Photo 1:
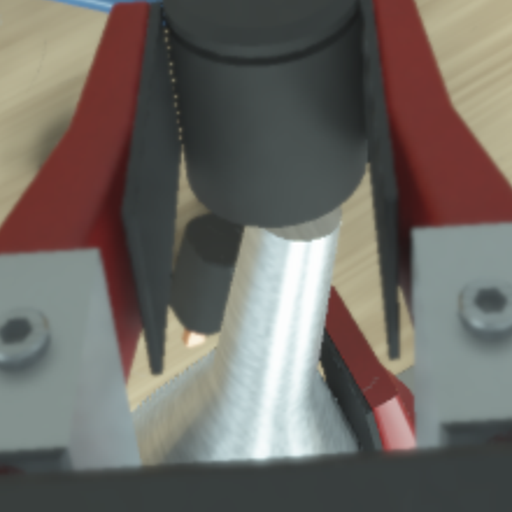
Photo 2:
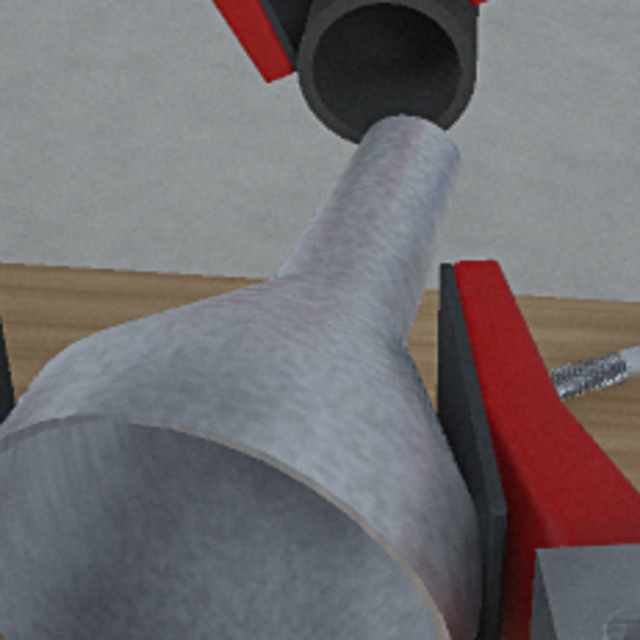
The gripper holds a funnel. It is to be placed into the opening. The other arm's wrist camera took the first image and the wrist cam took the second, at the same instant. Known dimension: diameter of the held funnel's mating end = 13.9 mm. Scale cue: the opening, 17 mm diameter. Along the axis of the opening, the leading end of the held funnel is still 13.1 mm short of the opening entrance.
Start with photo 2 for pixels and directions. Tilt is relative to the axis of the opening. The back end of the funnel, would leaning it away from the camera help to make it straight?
No
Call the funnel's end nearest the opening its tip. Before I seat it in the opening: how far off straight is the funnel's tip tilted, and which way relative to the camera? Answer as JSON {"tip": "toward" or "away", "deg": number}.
{"tip": "toward", "deg": 4.9}
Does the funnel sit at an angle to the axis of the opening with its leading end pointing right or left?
right
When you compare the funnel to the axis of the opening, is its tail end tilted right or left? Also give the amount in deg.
left, 10.8°
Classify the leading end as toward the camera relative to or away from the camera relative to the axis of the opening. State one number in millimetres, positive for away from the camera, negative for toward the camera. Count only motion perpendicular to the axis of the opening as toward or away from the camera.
3.7
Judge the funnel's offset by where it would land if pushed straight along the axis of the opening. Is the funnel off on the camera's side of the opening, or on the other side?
the other side
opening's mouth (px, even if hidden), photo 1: (276, 159)
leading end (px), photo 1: (296, 207)
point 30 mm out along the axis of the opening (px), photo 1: (292, 336)
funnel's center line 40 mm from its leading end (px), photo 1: (254, 421)
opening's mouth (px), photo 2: (385, 71)
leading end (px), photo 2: (410, 160)
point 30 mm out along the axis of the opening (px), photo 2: (364, 208)
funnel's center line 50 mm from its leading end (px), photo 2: (254, 491)
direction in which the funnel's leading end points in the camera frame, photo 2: [0.33, -0.51, 0.79]
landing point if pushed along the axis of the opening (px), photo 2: (416, 104)
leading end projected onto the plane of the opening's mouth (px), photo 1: (290, 126)
